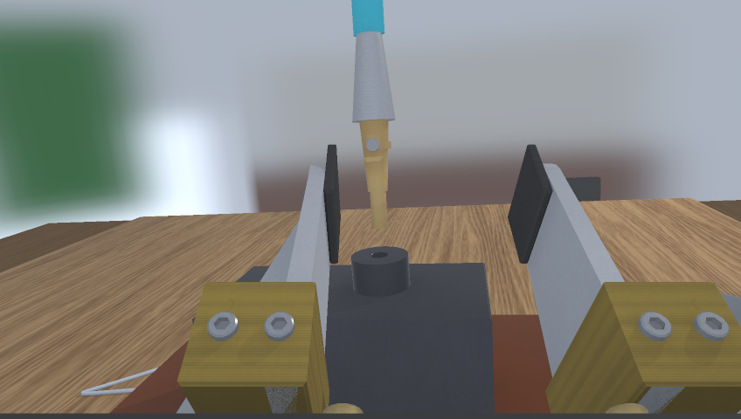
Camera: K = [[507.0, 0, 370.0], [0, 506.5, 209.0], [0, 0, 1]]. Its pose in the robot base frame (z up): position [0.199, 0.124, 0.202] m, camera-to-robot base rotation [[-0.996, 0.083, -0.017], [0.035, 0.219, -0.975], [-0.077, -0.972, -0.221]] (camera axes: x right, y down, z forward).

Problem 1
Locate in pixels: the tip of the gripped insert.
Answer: (379, 227)

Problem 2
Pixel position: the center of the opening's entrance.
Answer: (379, 255)

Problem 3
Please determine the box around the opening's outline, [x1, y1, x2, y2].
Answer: [370, 252, 388, 257]

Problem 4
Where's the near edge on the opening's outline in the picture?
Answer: (379, 257)

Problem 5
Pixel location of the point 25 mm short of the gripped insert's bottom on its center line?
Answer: (374, 139)

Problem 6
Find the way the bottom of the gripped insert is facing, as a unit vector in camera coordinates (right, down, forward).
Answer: [0.06, 0.99, 0.11]

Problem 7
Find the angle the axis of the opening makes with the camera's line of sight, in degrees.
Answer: 72

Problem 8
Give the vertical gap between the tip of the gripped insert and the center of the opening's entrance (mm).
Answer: 9.4

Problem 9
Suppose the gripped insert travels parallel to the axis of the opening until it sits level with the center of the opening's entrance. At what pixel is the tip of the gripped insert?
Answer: (382, 259)

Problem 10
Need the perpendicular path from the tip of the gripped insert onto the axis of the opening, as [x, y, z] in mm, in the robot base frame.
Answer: [0.6, -4.0, 0.0]

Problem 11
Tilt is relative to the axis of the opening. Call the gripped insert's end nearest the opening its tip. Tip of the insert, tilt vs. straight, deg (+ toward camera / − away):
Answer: 6°

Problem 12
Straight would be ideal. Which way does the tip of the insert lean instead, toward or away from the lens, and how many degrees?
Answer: Toward the lens, 6°

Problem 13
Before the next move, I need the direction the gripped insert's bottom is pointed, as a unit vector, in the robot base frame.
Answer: [0.02, 0.11, -0.99]

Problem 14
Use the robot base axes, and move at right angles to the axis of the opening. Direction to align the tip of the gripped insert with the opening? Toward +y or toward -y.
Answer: -y

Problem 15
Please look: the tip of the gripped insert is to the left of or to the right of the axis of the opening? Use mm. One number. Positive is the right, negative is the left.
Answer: 0.7

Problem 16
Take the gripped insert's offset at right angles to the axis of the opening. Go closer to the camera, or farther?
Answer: Farther.

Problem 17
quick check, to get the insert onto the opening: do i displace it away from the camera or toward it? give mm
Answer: away from the camera, 4.0 mm

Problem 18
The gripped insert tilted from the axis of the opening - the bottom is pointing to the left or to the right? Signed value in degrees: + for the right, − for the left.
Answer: -1
